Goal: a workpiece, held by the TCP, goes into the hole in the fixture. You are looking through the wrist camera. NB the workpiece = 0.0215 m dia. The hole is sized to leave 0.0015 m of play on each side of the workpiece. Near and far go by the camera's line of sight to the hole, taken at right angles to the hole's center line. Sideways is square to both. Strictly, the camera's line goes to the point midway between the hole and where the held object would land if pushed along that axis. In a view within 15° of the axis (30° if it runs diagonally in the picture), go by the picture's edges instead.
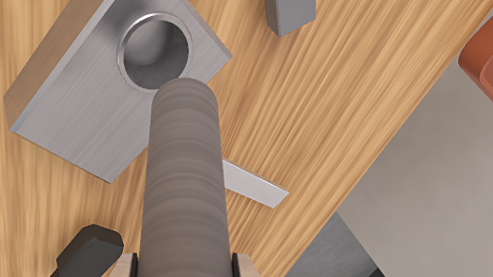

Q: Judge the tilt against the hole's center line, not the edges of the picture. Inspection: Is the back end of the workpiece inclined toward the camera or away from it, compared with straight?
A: The back end is inclined 11° toward the camera.

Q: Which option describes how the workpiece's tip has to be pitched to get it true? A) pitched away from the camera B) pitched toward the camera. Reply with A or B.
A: B

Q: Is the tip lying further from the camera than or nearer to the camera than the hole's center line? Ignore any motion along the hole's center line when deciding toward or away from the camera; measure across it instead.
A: further

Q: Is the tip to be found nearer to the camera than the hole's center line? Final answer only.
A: no
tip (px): x=184, y=109
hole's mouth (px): x=156, y=57
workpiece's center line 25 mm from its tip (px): x=184, y=159
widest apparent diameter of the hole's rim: 71 px
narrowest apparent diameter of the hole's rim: 63 px
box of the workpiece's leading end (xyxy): [151, 77, 217, 138]
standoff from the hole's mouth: 29.9 mm
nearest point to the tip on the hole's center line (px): x=183, y=104
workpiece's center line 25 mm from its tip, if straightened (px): x=212, y=159
